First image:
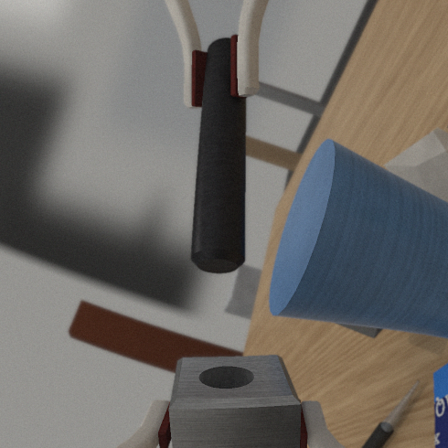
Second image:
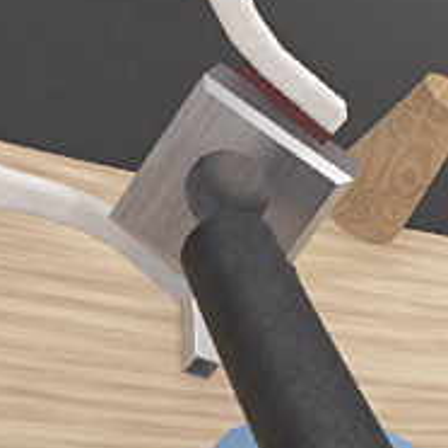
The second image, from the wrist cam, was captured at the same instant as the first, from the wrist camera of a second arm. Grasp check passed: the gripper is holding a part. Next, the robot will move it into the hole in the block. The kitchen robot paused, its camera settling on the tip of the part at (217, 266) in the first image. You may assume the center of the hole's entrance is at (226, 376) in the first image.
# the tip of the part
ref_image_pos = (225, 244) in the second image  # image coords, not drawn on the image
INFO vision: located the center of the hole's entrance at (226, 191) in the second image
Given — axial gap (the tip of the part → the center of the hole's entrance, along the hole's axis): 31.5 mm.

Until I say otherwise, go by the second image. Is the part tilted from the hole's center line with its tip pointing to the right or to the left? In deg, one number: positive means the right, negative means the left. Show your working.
Tip at (225, 244)
30 mm back along its center line: (283, 366)
If it were straight, that would be at (189, 302)
The difference has a component of 86.6 px to the right
At about 7.28 px/mm, that's 86.6 / 7.28 = 11.9 mm
Its tail end leans asin(11.9 / 30) = 23° that way, so its tip points to the left
=> -23
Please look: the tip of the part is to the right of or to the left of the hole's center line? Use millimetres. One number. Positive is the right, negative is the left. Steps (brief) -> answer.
Tip at (225, 244), hole at (226, 191)
Gap along the axis ≈ 31.5 mm
Pushed straight in, it lands at (252, 200)
Its miss has a component of 26.1 px to the right
Scale that way ≈ 5.37 px/mm
Offset = 26.1 / 5.37 = 4.9 mm
=> 4.9
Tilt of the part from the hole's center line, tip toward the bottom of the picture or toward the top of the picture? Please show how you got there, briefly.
Tip at (225, 244)
30 mm back along its center line: (283, 366)
If it were straight, that would be at (189, 302)
The difference has a component of 71.8 px toward the bottom of the picture
At about 6.91 px/mm, that's 71.8 / 6.91 = 10.4 mm
Its tail end leans asin(10.4 / 30) = 20° that way, so its tip points toward the top of the picture
=> up
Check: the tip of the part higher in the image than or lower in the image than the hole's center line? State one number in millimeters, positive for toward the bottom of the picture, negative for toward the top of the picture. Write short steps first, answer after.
Tip at (225, 244), hole at (226, 191)
Gap along the axis ≈ 31.5 mm
Pushed straight in, it lands at (252, 200)
Its miss has a component of 7.7 px toward the bottom of the picture
Scale that way ≈ 5.32 px/mm
Offset = 7.7 / 5.32 = 1.4 mm
=> 1.4
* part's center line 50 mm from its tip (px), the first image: (223, 126)
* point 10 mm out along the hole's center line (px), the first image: (225, 344)
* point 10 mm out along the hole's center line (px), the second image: (217, 204)
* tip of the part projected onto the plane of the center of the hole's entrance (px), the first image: (220, 370)
